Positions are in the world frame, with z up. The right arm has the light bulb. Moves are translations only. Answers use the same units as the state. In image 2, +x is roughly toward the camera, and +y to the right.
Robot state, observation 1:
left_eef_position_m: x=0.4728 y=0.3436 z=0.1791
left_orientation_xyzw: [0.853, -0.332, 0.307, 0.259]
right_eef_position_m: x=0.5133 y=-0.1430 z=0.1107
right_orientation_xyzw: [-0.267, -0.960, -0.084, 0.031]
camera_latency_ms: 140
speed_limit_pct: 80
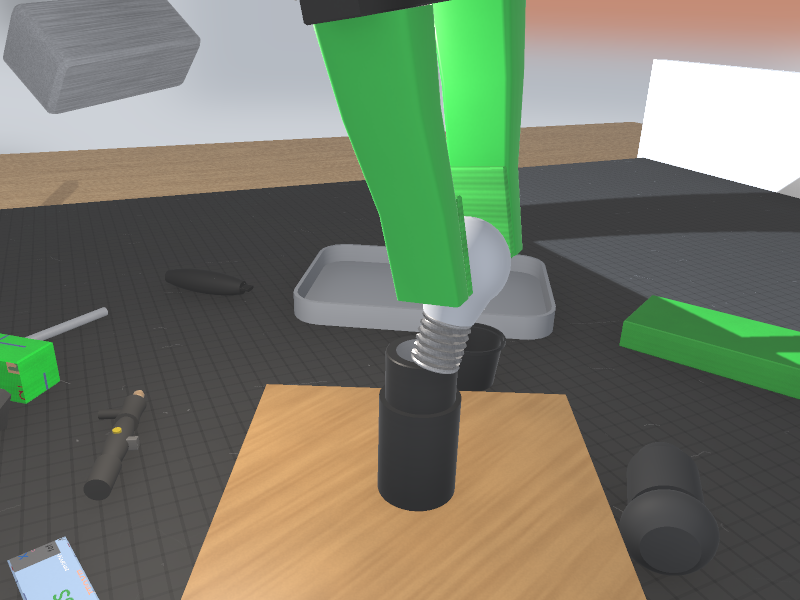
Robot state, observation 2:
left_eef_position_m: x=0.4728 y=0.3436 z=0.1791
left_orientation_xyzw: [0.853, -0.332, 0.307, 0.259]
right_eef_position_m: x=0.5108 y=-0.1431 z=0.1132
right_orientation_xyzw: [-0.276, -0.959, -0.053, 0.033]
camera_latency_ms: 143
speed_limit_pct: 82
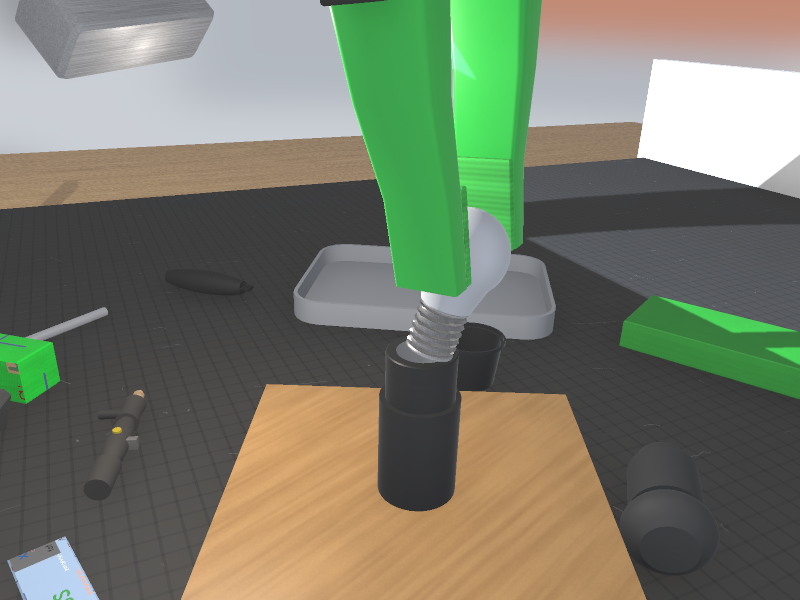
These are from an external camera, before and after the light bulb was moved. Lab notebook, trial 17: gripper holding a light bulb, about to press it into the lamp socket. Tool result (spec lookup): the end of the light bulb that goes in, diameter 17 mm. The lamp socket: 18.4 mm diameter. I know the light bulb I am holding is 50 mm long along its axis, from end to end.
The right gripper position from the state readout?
x=0.5108 y=-0.1431 z=0.1132
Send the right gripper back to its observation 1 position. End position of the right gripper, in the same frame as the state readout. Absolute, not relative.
x=0.5133 y=-0.1430 z=0.1107
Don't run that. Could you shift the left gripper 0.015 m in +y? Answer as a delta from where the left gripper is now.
x=0.0000 y=0.0150 z=0.0000
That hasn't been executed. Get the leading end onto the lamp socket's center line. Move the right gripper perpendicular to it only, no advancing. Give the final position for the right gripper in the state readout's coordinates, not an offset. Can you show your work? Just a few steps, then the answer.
Now at x=0.5108 y=-0.1431 z=0.1132
Move by x=-0.0100 y=-0.0018 z=0.0000
x: 0.5108 - 0.0100 = 0.5008
y: -0.1431 - 0.0018 = -0.1449
z: 0.1132 + 0.0000 = 0.1132
Answer: x=0.5008 y=-0.1449 z=0.1132
